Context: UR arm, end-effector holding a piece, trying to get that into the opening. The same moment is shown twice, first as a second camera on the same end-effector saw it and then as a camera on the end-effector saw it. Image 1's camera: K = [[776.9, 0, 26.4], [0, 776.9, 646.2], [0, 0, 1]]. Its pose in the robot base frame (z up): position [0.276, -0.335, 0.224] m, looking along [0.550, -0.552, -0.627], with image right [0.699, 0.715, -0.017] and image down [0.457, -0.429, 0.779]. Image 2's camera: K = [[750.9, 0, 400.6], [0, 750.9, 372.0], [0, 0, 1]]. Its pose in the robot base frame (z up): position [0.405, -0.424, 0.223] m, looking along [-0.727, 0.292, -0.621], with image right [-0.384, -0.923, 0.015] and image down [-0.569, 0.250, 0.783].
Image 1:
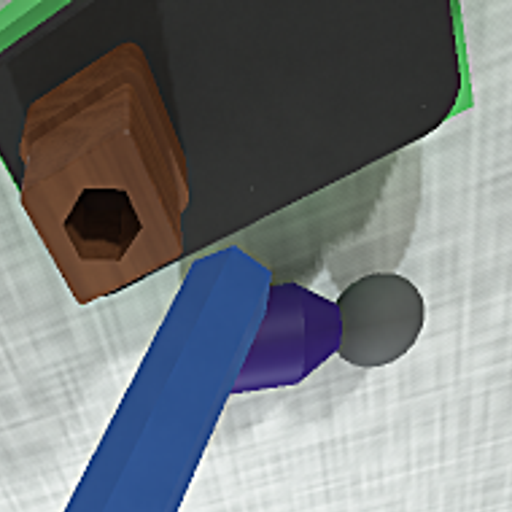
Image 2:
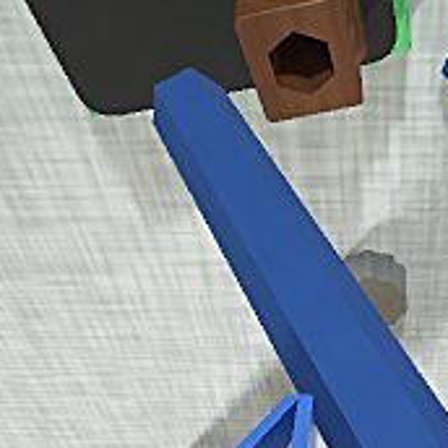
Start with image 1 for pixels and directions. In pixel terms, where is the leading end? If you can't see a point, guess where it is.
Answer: [231, 284]
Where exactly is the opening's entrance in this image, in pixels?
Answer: [102, 226]
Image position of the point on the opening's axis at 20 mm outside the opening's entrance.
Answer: [98, 280]
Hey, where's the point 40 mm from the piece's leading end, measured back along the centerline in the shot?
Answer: [150, 453]
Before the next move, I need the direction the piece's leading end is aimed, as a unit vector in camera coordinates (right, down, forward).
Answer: [0.41, -0.82, 0.40]
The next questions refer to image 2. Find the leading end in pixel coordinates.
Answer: [187, 104]
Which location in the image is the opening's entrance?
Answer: [301, 64]
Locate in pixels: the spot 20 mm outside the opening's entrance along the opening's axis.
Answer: [303, 114]
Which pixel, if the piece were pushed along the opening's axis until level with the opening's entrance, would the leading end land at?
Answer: [196, 42]
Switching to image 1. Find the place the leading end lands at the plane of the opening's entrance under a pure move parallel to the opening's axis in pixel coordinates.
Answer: [222, 217]
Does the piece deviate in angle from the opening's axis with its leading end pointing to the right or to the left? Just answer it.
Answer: right
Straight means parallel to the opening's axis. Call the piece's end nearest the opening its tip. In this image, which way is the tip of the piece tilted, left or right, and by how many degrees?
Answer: Right, 20.6 degrees
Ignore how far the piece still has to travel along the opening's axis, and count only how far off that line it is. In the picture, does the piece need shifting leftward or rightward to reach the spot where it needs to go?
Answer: It needs shifting leftward.
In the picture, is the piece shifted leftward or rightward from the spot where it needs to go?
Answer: It's shifted rightward.
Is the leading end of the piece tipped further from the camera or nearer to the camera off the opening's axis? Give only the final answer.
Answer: nearer
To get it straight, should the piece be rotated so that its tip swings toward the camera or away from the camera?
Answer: Away from the camera
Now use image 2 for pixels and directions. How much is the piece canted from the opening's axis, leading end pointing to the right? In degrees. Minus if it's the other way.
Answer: -20.6
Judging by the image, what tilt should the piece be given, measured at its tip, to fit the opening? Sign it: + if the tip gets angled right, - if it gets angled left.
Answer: 20.6°
